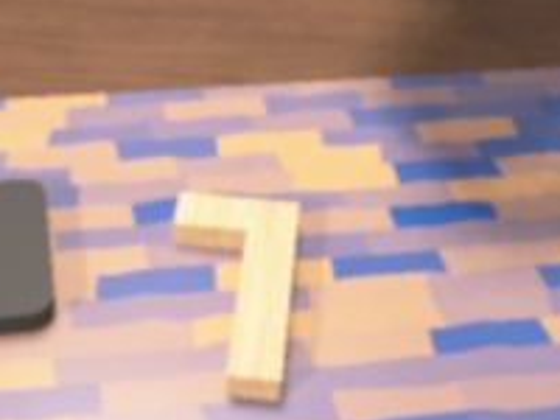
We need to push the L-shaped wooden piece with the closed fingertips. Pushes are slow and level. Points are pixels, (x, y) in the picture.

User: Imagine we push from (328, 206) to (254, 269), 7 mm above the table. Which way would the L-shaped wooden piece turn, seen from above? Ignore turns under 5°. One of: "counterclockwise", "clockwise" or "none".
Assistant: counterclockwise
